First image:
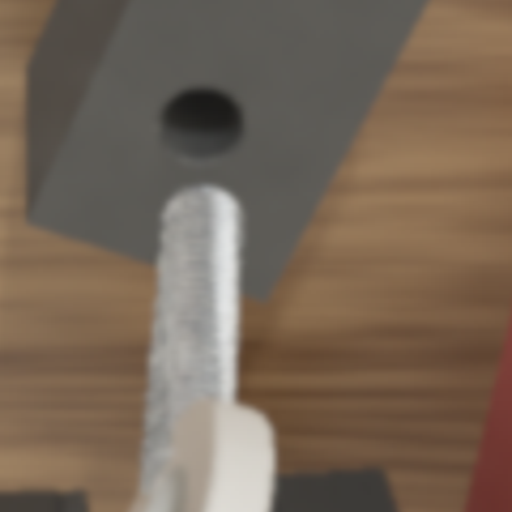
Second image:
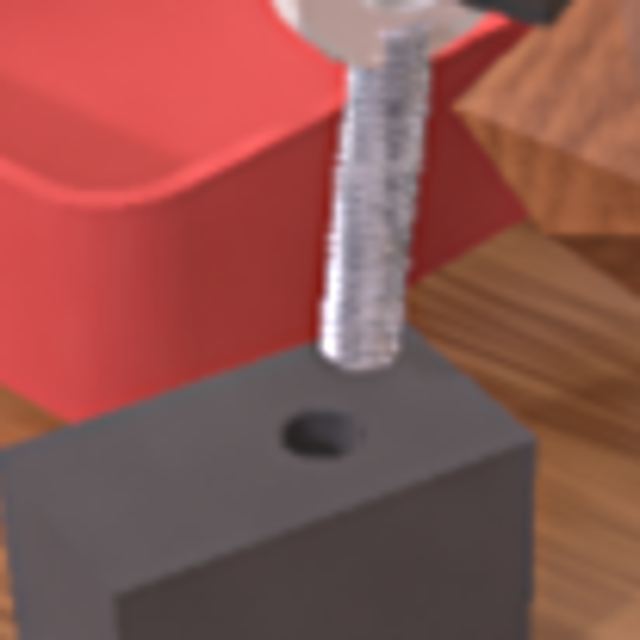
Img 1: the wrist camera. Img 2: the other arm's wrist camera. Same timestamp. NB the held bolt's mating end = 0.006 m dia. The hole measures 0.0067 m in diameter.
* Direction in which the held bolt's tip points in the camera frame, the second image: [-0.08, 0.78, 0.62]

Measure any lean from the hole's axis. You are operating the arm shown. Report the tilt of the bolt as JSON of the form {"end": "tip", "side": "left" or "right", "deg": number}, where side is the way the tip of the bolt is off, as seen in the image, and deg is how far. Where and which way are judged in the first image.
{"end": "tip", "side": "right", "deg": 6.5}
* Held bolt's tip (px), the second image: [359, 348]

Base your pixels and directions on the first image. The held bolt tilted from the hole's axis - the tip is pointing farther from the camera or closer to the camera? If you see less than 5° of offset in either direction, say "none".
none

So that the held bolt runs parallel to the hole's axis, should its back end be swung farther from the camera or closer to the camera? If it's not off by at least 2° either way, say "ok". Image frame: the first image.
ok
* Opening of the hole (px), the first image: [200, 126]
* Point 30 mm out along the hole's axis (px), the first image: [232, 366]
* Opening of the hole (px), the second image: [323, 432]
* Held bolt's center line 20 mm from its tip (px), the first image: [191, 384]
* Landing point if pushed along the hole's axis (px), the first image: [198, 176]
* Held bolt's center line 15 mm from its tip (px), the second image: [376, 190]
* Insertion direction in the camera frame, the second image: [0.02, 0.81, 0.59]

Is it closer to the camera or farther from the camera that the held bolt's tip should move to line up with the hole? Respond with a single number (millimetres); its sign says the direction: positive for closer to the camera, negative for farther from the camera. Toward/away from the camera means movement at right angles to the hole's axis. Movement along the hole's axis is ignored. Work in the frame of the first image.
+5

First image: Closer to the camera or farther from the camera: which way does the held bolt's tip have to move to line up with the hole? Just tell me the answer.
Closer
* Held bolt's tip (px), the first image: [203, 215]
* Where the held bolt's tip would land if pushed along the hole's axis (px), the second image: [360, 405]

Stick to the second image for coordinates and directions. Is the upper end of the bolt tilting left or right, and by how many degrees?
Right, 5.9 degrees

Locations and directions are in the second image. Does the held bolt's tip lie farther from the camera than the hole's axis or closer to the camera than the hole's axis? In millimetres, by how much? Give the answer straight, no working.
4 mm farther
